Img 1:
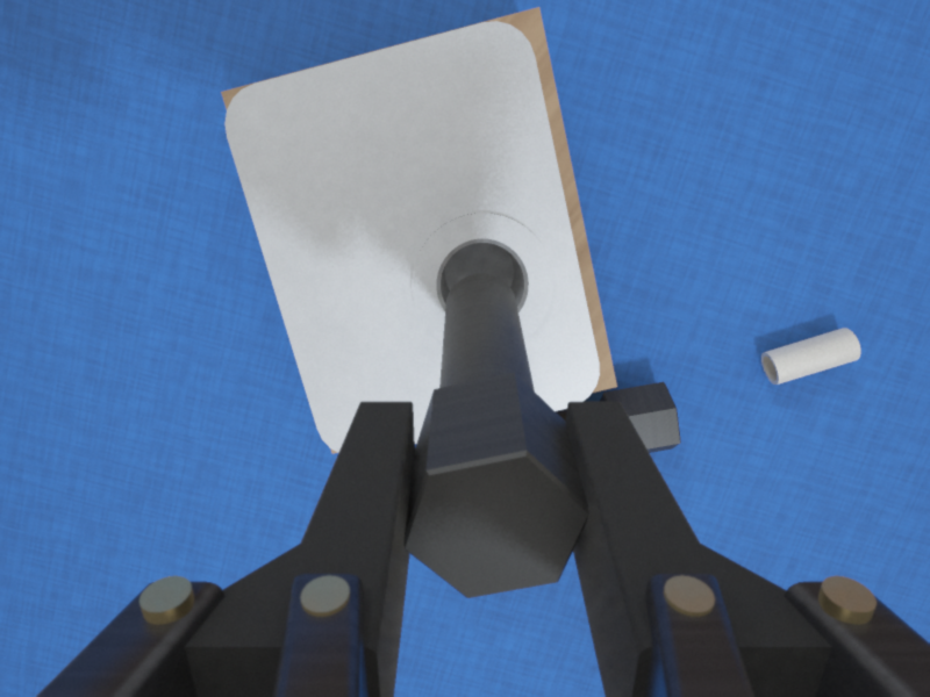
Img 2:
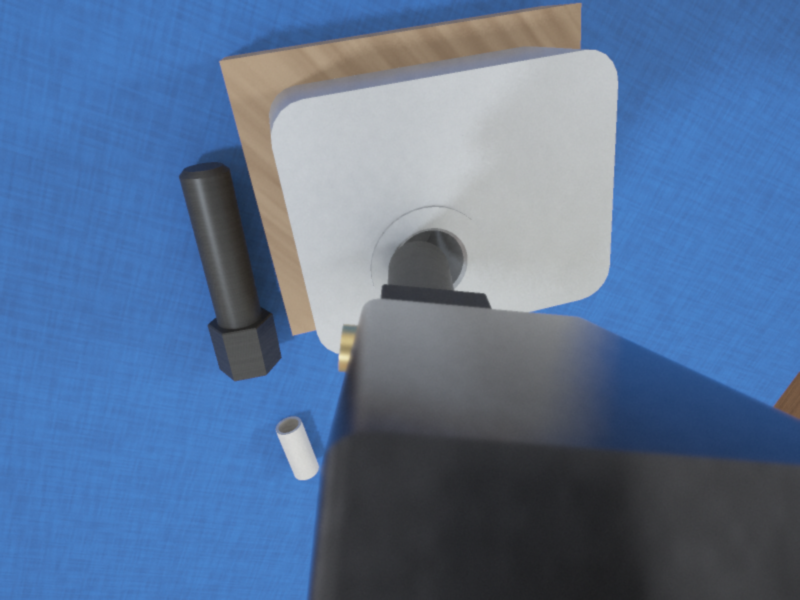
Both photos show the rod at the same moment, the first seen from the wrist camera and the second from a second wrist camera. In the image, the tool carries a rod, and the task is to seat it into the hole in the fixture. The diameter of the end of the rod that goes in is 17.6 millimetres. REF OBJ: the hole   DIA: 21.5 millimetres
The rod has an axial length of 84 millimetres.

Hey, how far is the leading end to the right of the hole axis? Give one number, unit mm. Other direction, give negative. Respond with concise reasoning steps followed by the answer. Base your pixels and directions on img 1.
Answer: Leading end at x=480, y=304, hole at x=482, y=285
Gap along the axis ≈ 2.7 mm
Pushed straight in, it lands at x=480, y=303
Its miss has a component of 1.7 px to the left
Scale that way ≈ 3.92 px/mm
Offset = 1.7 / 3.92 = 0.4 mm
Answer: -0.4
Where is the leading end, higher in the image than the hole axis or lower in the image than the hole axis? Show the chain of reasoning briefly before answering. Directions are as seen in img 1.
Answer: Leading end at x=480, y=304, hole at x=482, y=285
Gap along the axis ≈ 2.7 mm
Pushed straight in, it lands at x=480, y=303
Its miss has a component of 17.7 px toward the bottom of the picture
Scale that way ≈ 3.9 px/mm
Offset = 17.7 / 3.9 = 4.5 mm
Answer: lower
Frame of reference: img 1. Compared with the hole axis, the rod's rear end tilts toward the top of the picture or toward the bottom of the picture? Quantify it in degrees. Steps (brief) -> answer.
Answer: Leading end at x=480, y=304
50 mm back along its center line: x=487, y=403
If it were straight, that would be at x=488, y=344
The difference has a component of 60.9 px toward the bottom of the picture
At about 5.45 px/mm, that's 60.9 / 5.45 = 11.2 mm
Its rear end leans asin(11.2 / 50) = 13° that way, so its leading end points toward the top of the picture
Answer: down, 13 degrees
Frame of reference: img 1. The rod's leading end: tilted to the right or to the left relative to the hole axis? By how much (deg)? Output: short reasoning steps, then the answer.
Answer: Leading end at x=480, y=304
50 mm back along its center line: x=487, y=403
If it were straight, that would be at x=488, y=344
The difference has a component of 0.0 px to the left
At about 5.63 px/mm, that's 0.0 / 5.63 = 0.0 mm
Its rear end leans asin(0.0 / 50) = 0° that way
Answer: 0 degrees
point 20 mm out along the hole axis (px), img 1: x=484, y=295
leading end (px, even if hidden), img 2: x=418, y=267
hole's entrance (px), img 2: x=430, y=265
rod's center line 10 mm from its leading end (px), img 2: x=419, y=280
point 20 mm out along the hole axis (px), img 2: x=450, y=293
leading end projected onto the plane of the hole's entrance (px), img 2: x=416, y=264
